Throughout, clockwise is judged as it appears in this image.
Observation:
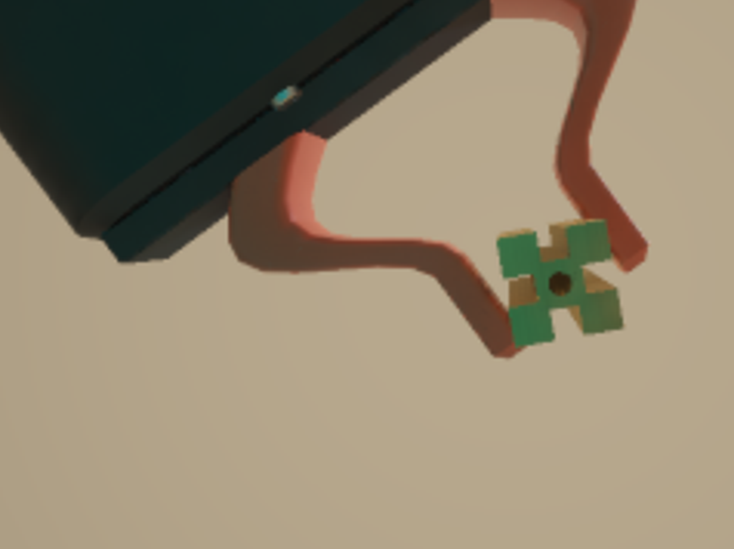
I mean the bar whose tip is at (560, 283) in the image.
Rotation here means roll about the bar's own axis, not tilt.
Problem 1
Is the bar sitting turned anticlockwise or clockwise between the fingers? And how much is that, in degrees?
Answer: Clockwise, 26°

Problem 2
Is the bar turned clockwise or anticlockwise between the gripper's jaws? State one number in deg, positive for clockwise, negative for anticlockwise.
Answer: 26
